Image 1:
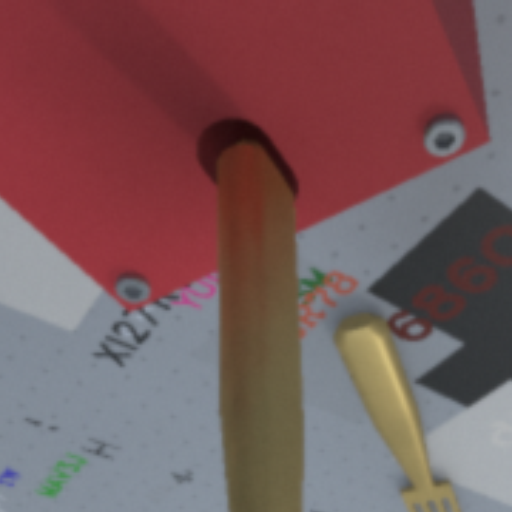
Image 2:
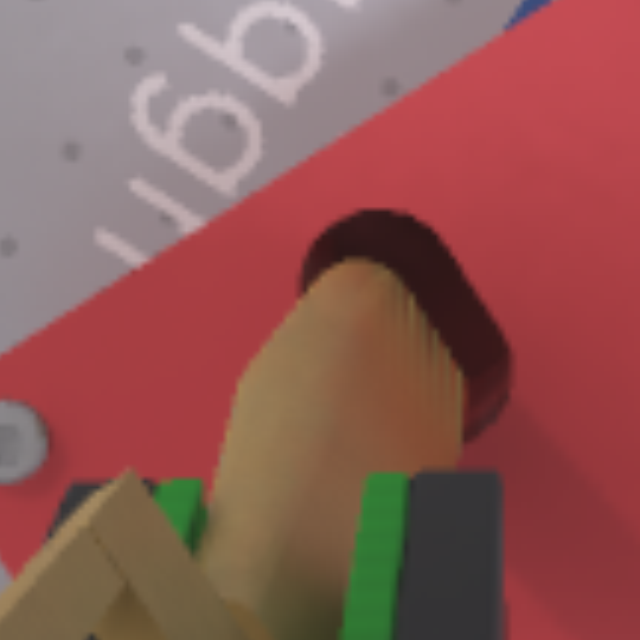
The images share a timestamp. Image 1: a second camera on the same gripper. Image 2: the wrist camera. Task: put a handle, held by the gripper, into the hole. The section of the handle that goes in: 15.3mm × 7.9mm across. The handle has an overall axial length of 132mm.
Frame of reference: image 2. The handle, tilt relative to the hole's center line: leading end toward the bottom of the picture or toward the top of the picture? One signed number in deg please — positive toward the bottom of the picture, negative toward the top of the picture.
0
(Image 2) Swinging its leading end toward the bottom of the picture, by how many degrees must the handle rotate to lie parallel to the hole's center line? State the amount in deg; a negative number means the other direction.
0
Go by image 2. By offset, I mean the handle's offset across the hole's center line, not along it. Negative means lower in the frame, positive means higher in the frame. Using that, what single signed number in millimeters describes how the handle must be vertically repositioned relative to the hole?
+1 mm
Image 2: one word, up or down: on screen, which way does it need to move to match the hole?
up
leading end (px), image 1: (256, 164)
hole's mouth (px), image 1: (248, 171)
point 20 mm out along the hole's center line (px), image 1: (250, 276)
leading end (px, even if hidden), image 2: (390, 348)
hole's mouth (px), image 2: (406, 330)
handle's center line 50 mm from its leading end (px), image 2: (336, 471)
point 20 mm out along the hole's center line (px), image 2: (391, 367)
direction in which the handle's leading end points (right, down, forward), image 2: [-0.11, -0.07, 0.99]
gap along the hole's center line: 0 mm
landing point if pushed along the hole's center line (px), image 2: (390, 348)
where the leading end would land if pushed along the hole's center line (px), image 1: (256, 164)
